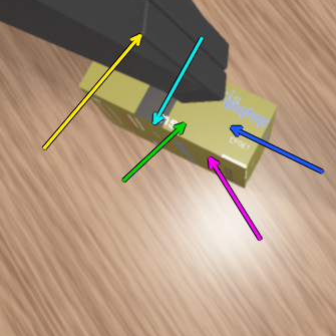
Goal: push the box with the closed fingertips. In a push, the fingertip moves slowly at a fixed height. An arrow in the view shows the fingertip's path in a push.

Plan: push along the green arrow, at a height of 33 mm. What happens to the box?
It slides along with almost no turn.
